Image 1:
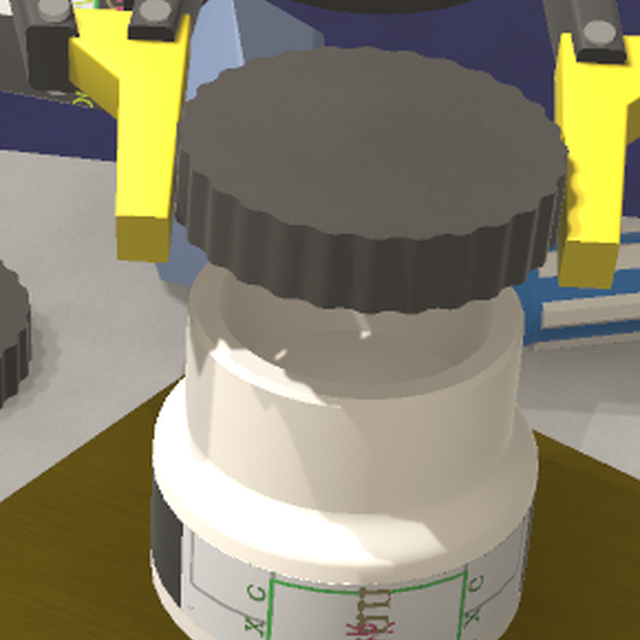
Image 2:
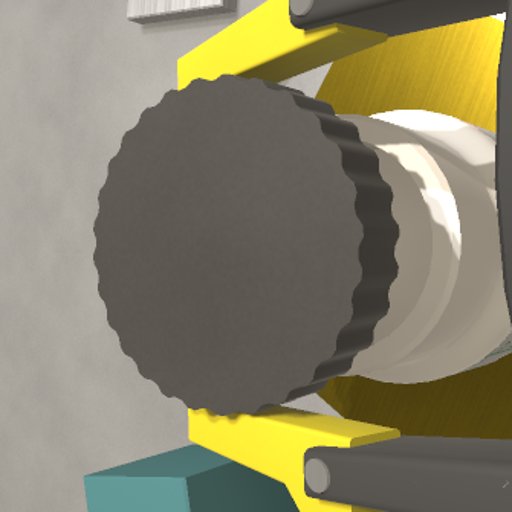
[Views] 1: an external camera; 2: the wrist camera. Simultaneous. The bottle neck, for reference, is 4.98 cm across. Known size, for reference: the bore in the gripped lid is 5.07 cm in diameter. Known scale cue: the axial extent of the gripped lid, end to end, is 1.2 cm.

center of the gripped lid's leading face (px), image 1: (364, 208)
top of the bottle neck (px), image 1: (355, 303)
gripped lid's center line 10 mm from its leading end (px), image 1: (370, 147)
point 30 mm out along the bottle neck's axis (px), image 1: (369, 128)
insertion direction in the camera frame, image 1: [0.00, 0.81, 0.58]
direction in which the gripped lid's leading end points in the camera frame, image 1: [-0.03, 0.82, 0.57]
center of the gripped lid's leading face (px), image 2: (250, 246)
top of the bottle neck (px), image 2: (328, 245)
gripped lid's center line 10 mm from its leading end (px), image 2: (214, 247)
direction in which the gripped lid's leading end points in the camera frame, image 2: [0.64, -0.05, 0.76]
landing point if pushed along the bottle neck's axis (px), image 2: (309, 247)
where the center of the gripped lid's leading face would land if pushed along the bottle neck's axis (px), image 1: (355, 319)

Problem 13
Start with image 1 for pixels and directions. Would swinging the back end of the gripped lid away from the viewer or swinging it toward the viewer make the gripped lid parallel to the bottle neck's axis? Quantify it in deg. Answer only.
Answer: 1 degree toward

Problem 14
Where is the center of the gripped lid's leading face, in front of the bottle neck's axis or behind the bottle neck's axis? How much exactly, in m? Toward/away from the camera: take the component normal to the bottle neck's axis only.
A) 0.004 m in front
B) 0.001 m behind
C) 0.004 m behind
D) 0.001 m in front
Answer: A

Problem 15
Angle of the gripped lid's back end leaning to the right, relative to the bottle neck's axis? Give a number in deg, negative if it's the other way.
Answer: 1

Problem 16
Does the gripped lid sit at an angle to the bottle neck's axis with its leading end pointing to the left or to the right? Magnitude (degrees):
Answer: 1 degree left
